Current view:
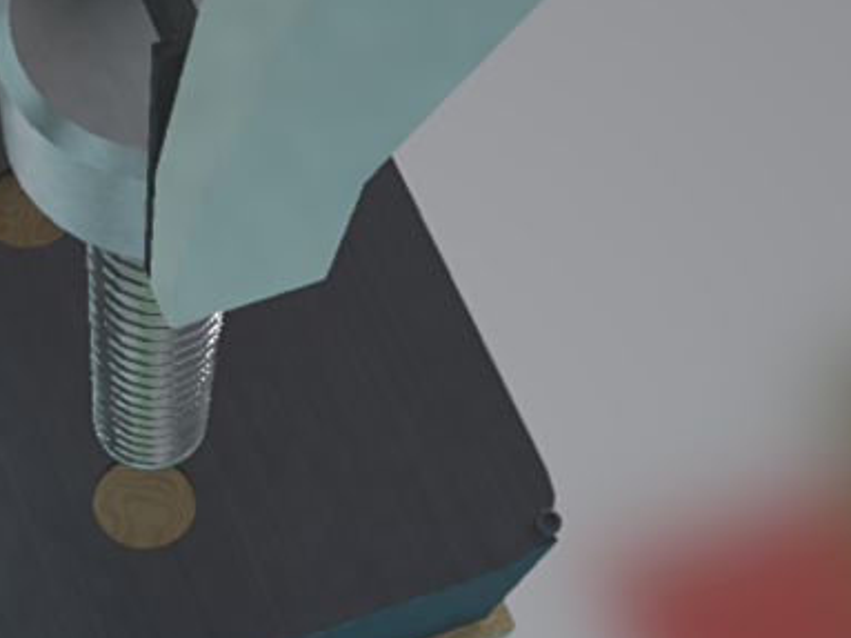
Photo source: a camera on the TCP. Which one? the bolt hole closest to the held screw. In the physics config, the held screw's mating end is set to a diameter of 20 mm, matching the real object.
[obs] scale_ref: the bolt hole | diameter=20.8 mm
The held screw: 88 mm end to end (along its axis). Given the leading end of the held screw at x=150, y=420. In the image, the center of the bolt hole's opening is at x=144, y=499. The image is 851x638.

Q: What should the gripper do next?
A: It's lined up and straight, so guide it straight in.
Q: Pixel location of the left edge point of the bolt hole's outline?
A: x=93, y=496
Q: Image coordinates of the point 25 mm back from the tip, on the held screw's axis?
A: x=154, y=342
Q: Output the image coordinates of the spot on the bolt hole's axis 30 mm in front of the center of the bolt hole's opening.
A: x=149, y=429
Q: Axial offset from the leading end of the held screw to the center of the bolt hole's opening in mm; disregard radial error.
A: 33.5 mm
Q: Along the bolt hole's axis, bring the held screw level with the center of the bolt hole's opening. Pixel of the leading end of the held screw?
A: x=144, y=501
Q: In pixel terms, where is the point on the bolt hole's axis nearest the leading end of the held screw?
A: x=150, y=419
